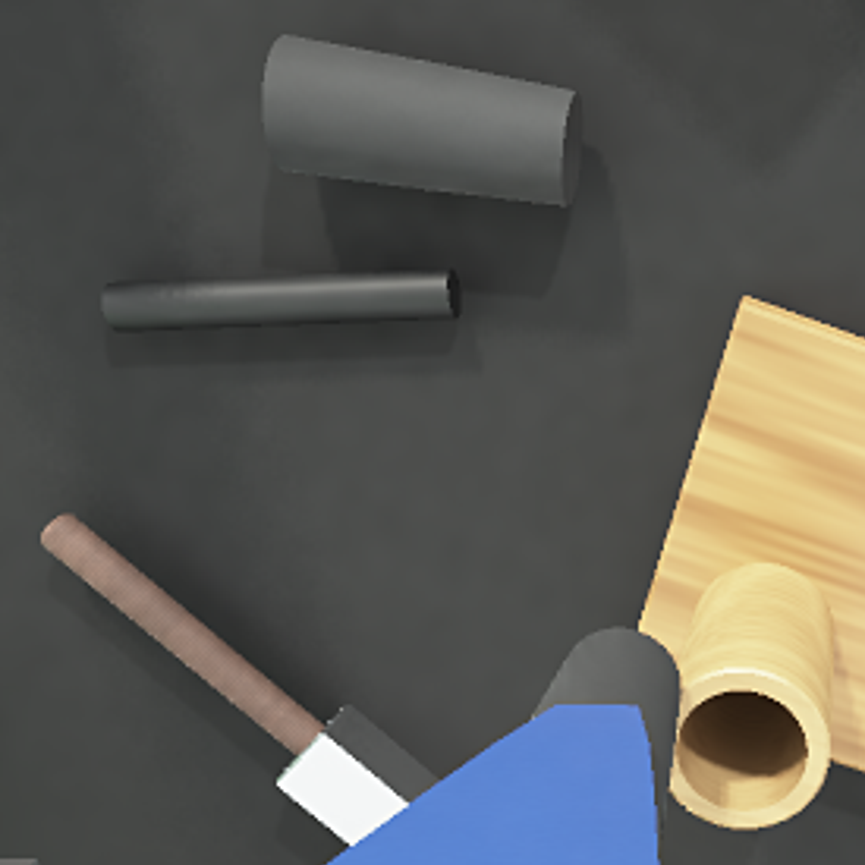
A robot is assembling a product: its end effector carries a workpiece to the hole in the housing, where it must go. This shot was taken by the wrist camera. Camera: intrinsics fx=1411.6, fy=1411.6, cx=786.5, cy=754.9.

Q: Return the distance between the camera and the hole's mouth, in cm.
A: 15.7 cm
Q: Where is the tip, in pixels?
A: (621, 685)
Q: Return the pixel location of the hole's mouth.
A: (742, 751)
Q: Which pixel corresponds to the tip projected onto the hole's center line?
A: (740, 760)
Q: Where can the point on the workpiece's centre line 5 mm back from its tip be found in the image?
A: (615, 702)
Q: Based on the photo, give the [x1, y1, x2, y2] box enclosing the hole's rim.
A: [676, 690, 807, 811]
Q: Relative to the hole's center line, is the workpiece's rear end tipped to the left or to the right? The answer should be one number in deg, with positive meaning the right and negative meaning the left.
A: +2
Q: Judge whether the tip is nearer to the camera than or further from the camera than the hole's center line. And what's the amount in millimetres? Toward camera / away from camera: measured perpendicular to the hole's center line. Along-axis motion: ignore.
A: Nearer, 4.7 mm
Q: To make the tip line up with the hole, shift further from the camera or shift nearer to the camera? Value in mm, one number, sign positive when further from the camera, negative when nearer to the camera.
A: +4.7
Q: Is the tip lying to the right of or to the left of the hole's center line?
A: Left
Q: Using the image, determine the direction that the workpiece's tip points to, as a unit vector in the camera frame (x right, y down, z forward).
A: [0.01, -0.40, 0.92]
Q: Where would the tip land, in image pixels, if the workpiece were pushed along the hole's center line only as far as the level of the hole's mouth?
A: (624, 677)
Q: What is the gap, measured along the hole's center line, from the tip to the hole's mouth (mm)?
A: 2.5 mm
